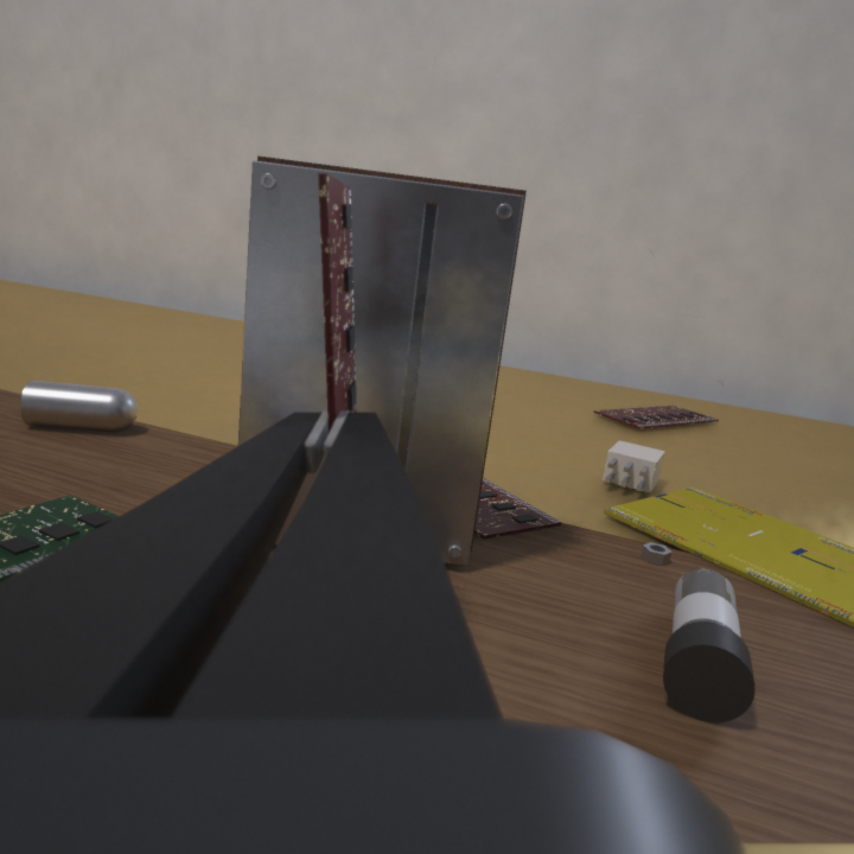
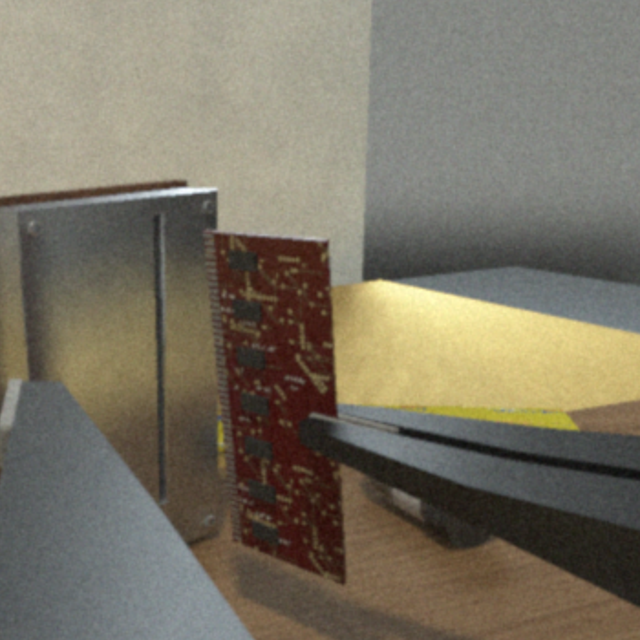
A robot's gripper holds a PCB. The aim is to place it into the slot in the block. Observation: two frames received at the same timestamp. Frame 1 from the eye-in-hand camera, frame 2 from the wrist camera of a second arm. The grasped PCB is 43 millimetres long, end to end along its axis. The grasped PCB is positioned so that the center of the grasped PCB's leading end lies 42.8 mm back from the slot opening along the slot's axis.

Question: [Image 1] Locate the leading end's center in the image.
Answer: [353, 384]
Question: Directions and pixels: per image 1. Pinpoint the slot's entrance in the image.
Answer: [412, 364]
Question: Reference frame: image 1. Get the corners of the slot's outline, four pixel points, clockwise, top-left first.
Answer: [426, 206], [436, 208], [401, 504], [391, 503]
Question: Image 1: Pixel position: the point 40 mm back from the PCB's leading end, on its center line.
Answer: [333, 423]
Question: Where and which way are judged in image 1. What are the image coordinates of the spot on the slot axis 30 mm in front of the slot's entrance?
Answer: [410, 383]
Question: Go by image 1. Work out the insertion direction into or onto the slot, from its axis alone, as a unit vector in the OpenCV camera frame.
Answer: [0.00, -0.27, 0.96]
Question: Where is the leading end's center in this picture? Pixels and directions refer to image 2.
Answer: [220, 393]
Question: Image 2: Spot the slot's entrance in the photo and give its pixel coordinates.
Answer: [161, 363]
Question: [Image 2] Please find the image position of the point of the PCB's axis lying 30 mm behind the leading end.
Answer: [298, 413]
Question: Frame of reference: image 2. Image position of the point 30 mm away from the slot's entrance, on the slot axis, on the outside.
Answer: [225, 379]
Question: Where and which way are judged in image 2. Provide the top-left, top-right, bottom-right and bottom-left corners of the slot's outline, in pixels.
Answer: [154, 218], [162, 217], [167, 497], [160, 499]
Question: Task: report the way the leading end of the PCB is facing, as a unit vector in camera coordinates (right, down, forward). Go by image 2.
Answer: [-0.61, -0.19, 0.77]
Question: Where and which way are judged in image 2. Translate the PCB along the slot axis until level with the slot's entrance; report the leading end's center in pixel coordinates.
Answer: [127, 370]
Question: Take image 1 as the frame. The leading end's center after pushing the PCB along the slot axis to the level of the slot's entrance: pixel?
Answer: [366, 357]
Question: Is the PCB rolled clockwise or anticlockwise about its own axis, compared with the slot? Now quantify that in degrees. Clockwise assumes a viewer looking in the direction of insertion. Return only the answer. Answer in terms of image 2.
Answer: anticlockwise, 7°
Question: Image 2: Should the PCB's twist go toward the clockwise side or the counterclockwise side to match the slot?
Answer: clockwise
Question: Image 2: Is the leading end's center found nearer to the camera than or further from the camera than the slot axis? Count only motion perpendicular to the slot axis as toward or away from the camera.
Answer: nearer
